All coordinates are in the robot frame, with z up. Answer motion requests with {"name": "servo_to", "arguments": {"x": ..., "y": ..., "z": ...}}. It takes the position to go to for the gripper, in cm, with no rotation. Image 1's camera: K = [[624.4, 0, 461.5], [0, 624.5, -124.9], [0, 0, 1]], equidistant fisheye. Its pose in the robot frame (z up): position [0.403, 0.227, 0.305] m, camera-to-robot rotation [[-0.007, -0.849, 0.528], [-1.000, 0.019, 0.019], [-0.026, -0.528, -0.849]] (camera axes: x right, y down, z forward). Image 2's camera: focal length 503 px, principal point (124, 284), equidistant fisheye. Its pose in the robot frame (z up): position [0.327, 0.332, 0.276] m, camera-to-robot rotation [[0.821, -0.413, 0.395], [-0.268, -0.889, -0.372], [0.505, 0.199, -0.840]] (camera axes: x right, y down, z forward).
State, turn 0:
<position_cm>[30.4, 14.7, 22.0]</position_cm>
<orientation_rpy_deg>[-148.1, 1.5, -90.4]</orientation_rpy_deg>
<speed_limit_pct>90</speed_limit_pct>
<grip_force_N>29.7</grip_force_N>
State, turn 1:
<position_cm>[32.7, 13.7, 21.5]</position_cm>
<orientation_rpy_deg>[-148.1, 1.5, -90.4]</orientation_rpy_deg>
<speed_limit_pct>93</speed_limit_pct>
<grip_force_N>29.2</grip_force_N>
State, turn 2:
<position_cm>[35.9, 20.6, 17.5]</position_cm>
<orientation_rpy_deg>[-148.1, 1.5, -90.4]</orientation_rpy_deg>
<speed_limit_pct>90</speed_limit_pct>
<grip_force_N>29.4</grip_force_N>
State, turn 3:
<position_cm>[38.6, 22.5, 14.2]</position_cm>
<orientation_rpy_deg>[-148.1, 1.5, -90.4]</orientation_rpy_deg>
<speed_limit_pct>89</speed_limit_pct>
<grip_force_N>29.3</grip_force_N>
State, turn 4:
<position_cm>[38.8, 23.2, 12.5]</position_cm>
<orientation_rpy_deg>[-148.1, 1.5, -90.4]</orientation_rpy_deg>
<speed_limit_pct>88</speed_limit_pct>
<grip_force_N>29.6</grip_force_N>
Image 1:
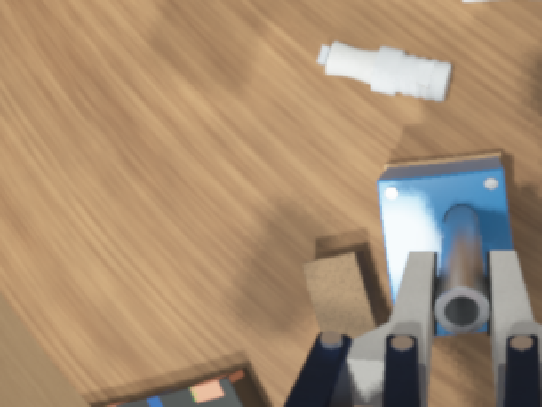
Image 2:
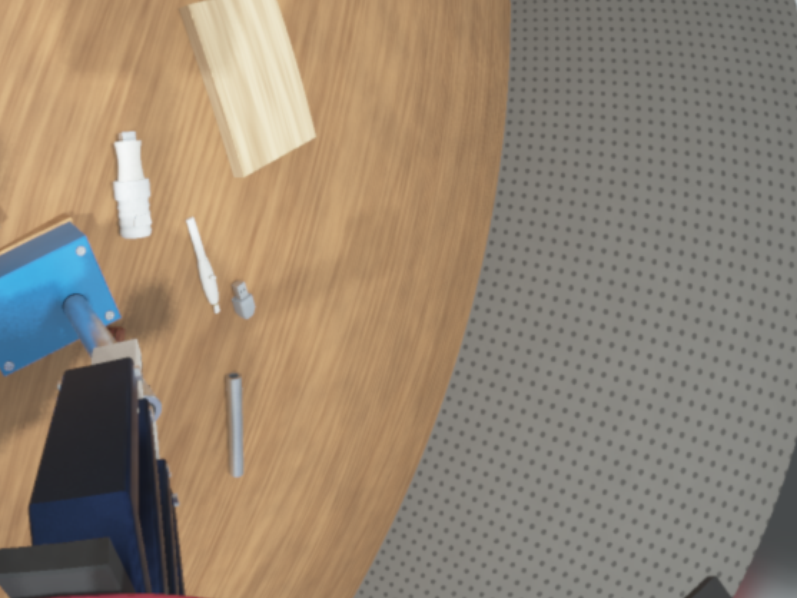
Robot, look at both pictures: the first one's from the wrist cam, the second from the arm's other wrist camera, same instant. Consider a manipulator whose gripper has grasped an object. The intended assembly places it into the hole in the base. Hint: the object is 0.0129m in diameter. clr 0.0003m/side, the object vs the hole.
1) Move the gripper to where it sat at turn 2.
{"name": "servo_to", "arguments": {"x": 35.9, "y": 20.6, "z": 17.5}}

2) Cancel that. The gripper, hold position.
{"name": "servo_to", "arguments": {"x": 38.8, "y": 23.2, "z": 12.5}}
